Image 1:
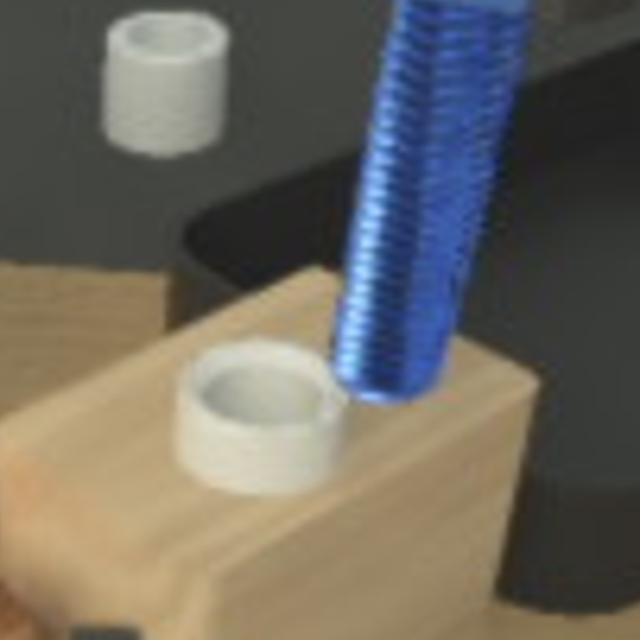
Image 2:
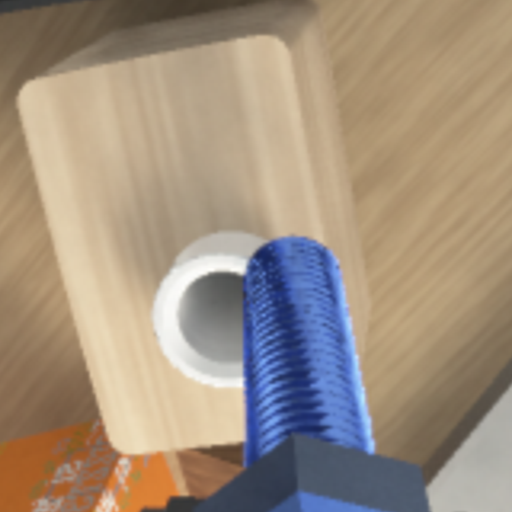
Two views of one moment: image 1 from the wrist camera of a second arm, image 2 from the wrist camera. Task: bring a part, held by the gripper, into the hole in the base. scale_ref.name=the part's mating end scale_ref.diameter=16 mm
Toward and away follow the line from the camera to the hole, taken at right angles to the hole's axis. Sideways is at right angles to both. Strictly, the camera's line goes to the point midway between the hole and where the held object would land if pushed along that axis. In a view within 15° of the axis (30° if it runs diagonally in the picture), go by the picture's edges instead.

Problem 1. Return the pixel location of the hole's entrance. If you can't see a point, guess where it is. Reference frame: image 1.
(263,384)
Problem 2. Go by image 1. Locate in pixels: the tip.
(382,367)
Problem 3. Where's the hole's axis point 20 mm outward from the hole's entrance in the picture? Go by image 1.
(275,266)
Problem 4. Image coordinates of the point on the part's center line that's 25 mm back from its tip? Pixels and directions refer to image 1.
(413,229)
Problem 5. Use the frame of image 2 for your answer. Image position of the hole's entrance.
(224,322)
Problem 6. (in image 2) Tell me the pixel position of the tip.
(291,278)
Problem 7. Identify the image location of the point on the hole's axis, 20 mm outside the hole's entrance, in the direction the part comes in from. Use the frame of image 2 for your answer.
(202,373)
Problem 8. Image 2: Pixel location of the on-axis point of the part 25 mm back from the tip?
(299,355)
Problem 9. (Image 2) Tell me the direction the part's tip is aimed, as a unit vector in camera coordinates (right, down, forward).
[-0.11, -0.58, 0.80]
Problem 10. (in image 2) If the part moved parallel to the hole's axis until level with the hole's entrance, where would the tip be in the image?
(296,265)
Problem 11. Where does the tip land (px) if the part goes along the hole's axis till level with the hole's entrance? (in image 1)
(377,404)
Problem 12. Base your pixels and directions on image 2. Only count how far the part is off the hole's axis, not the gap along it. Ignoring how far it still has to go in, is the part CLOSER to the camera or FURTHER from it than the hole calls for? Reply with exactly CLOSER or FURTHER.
CLOSER
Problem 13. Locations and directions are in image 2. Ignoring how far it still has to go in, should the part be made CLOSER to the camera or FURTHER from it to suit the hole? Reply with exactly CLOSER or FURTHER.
FURTHER
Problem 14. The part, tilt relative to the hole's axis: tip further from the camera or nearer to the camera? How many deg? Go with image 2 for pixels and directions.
1° nearer
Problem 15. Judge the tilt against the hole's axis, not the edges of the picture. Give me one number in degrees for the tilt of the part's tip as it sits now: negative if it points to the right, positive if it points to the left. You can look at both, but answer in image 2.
+10°
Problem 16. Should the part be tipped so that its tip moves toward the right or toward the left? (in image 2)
Its tip should move toward the right.
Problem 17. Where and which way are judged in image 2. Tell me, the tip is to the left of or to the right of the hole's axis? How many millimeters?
7.7 mm right
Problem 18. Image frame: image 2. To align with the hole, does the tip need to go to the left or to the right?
Left
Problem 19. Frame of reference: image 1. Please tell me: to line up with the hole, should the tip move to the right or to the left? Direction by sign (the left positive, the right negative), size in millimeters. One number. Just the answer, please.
16.3
